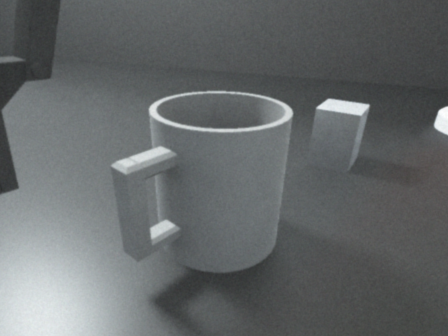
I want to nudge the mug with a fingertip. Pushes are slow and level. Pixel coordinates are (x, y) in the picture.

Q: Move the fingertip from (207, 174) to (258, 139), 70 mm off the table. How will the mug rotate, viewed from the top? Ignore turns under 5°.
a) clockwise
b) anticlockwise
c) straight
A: b
